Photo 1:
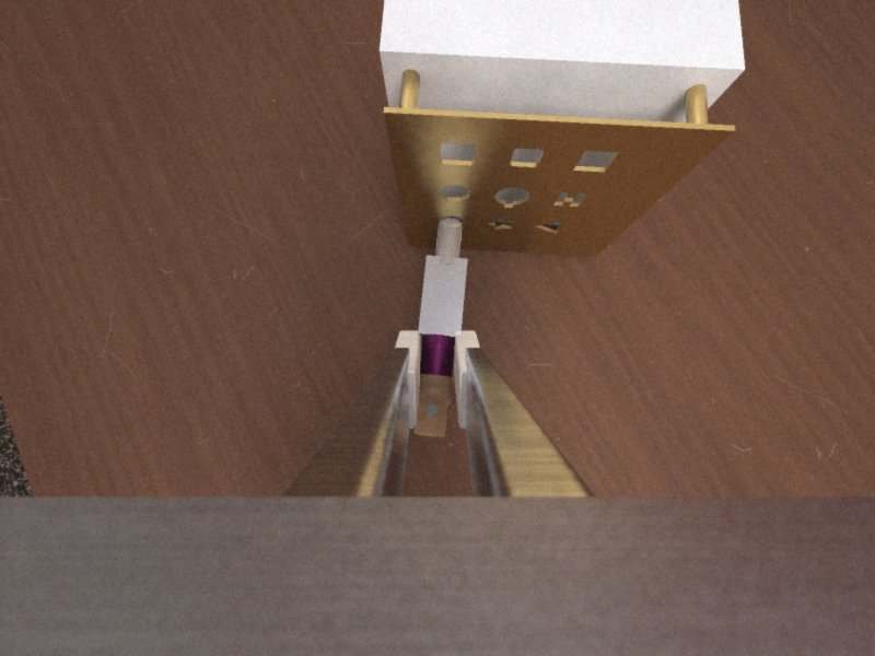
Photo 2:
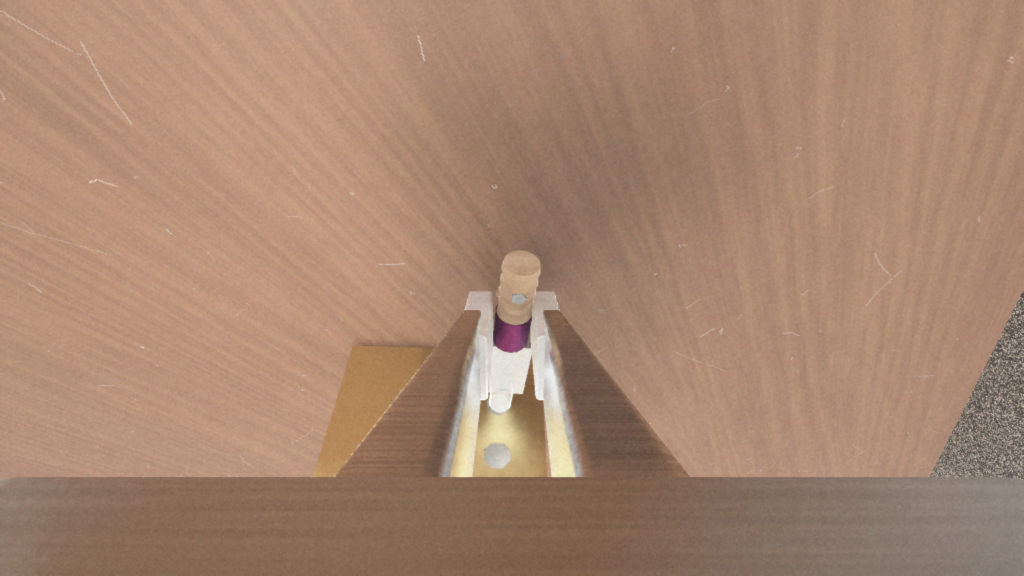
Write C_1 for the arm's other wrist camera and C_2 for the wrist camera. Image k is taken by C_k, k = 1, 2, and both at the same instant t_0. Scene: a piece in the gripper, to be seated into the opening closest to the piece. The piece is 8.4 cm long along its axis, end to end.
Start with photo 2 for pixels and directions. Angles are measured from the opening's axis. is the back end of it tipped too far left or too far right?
right
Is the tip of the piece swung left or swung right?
It's swung left.
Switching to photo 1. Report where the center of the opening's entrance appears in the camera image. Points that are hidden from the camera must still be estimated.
(452, 221)
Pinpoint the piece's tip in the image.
(450, 222)
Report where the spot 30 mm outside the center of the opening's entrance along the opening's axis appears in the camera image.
(448, 293)
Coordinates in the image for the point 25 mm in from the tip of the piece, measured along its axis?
(444, 281)
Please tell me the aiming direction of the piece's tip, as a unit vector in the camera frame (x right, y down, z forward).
[0.10, -0.98, 0.16]
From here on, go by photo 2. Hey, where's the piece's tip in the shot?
(499, 403)
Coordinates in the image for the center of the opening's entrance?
(498, 404)
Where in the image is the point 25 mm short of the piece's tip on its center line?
(504, 372)
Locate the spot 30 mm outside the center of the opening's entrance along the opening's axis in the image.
(501, 366)
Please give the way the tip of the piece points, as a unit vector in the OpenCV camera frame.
[-0.10, 0.69, 0.72]
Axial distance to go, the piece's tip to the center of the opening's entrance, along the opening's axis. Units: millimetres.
0.3 mm
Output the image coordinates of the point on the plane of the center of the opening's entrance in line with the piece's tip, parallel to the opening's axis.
(499, 404)
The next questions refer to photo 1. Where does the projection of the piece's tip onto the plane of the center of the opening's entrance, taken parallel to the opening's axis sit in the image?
(450, 221)
